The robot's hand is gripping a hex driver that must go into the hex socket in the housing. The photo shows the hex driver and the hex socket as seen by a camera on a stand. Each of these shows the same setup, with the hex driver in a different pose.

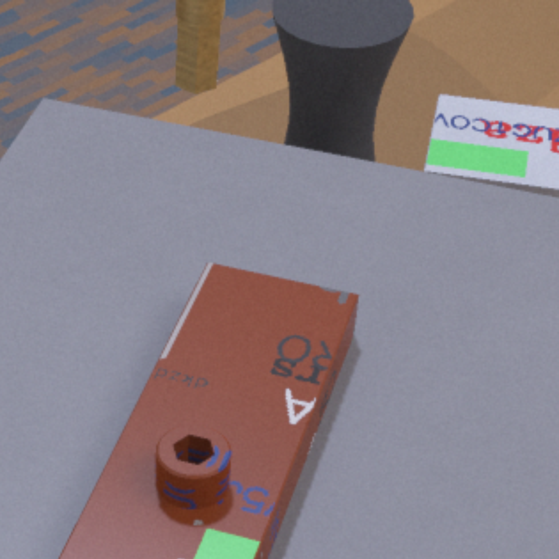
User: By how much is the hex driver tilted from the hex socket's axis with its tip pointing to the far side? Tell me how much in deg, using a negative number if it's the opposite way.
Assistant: 4
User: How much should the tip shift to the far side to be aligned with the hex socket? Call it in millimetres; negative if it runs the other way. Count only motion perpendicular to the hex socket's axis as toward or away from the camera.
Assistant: 0
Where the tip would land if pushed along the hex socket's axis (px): (184, 450)

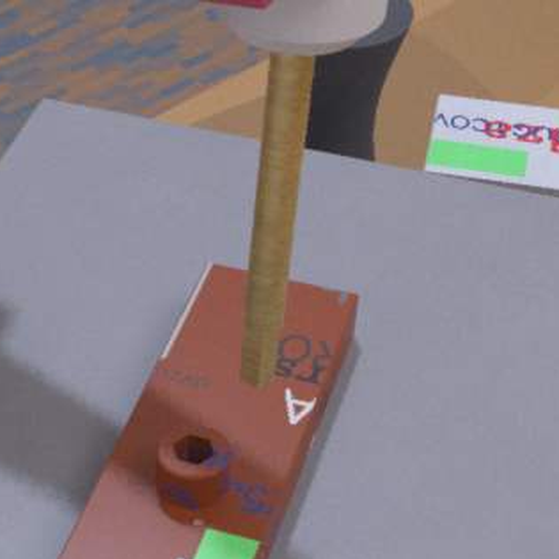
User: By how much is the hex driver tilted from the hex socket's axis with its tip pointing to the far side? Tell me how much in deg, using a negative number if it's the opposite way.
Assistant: -7
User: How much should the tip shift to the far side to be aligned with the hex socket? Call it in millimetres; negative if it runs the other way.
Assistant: -7
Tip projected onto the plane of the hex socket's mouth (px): (253, 419)

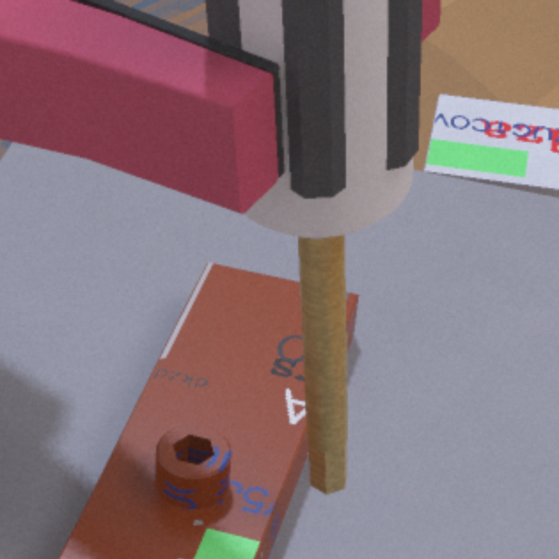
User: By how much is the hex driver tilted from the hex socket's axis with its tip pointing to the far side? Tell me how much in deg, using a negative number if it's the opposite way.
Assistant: 5
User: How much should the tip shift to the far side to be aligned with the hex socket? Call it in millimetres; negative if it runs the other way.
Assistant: 5
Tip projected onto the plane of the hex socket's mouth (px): (328, 483)

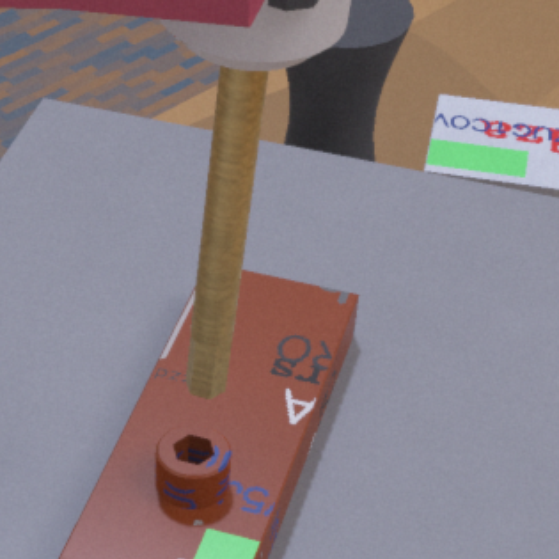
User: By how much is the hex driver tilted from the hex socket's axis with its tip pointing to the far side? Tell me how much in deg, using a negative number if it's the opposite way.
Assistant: -1
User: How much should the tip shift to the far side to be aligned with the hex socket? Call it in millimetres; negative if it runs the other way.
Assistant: 6
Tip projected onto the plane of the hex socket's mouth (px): (201, 476)

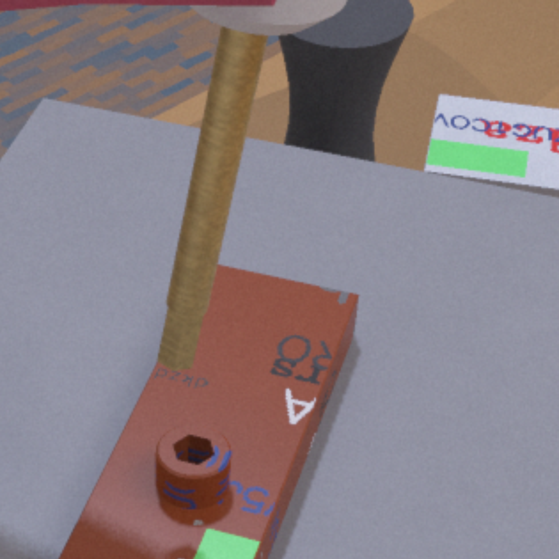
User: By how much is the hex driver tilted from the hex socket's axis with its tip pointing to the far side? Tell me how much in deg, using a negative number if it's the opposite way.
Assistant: -3
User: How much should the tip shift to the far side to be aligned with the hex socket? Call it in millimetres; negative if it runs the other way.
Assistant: 1
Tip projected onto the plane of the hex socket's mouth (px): (173, 454)

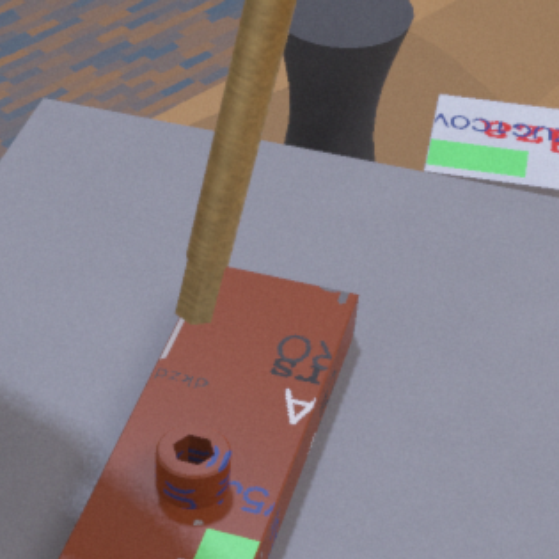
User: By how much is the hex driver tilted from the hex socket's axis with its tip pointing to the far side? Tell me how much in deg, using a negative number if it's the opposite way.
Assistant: 1
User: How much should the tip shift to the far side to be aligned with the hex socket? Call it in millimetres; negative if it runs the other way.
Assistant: 3
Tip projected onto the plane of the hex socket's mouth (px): (188, 465)

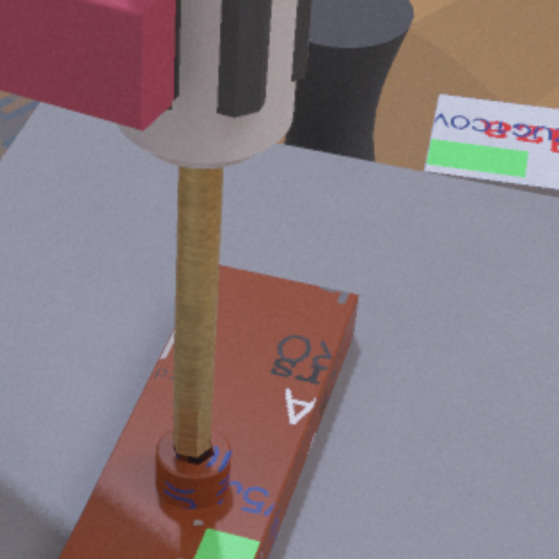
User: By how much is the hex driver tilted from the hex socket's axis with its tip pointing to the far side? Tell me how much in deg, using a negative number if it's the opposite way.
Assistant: 0
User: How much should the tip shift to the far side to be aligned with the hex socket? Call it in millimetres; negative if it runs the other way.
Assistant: 1
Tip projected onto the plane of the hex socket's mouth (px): (190, 455)

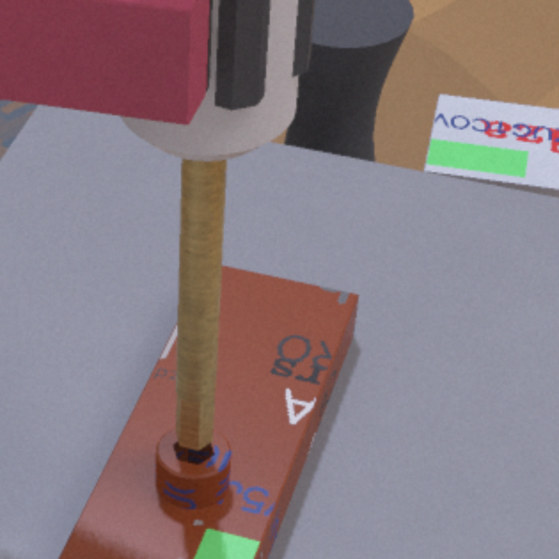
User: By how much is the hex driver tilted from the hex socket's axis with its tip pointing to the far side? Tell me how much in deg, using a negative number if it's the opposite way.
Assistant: 0
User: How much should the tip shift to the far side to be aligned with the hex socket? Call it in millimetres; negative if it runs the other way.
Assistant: 0
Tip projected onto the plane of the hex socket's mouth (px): (193, 449)
